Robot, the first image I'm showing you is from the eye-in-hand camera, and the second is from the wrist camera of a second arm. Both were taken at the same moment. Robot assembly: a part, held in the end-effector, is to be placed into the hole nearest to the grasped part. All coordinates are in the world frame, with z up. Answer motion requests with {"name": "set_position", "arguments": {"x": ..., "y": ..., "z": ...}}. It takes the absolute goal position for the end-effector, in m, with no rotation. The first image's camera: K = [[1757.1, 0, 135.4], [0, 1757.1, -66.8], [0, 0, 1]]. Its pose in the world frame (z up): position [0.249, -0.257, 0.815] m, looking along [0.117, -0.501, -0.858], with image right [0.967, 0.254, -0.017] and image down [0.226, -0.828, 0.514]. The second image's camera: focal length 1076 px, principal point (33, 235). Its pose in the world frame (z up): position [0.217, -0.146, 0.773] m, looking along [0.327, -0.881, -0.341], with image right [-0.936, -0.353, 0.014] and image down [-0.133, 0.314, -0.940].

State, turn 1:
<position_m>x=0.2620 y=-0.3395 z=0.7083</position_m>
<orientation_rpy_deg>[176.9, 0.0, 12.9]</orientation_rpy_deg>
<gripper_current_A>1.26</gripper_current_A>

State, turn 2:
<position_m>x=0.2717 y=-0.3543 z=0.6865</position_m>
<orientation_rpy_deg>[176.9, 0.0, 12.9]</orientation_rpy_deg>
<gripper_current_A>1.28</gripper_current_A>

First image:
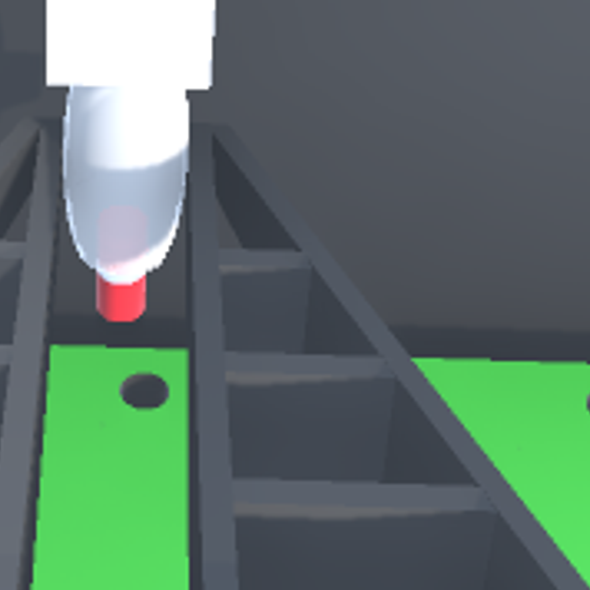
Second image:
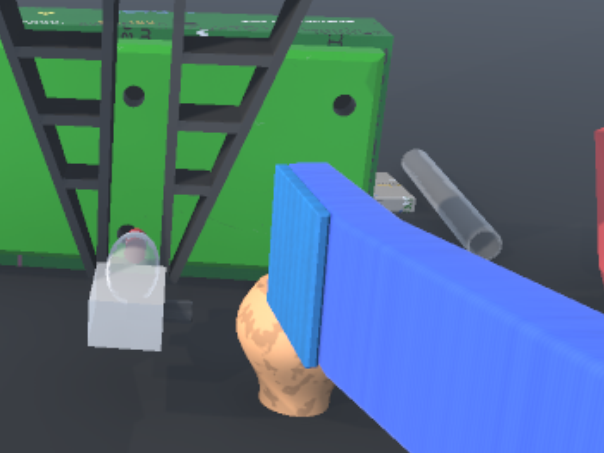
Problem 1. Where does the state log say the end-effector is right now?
x=0.2717 y=-0.3543 z=0.6865

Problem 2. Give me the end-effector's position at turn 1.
x=0.2620 y=-0.3395 z=0.7083

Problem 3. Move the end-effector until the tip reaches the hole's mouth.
{"name": "set_position", "arguments": {"x": 0.2781, "y": -0.3696, "z": 0.6813}}
